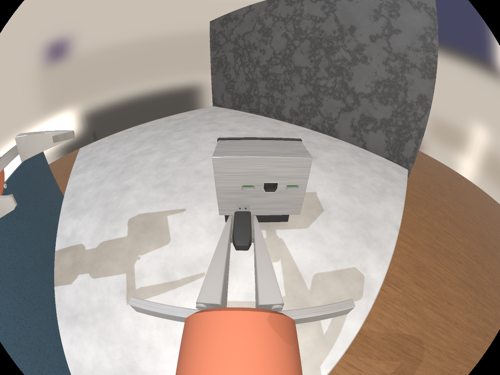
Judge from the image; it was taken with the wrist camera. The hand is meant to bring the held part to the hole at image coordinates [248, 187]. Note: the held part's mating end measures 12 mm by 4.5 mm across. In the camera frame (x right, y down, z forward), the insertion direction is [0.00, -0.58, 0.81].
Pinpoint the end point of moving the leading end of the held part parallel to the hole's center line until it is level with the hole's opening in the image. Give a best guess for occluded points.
(243, 198)
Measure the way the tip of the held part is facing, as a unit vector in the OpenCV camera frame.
[0.00, -0.58, 0.81]
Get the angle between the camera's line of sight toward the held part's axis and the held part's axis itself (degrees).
42°
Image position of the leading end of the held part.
(242, 206)
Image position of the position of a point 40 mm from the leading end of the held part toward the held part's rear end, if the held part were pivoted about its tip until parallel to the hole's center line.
(242, 238)
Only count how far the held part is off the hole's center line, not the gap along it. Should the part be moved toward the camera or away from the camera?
toward the camera
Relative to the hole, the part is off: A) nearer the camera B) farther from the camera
B
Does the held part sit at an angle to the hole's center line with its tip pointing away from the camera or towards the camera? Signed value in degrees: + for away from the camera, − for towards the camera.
0
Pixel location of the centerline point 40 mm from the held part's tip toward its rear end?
(242, 238)
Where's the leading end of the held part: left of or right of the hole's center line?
Left
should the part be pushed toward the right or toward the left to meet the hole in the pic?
toward the right
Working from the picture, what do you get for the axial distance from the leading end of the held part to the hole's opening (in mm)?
11 mm
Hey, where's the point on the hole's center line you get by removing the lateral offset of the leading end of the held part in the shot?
(248, 194)
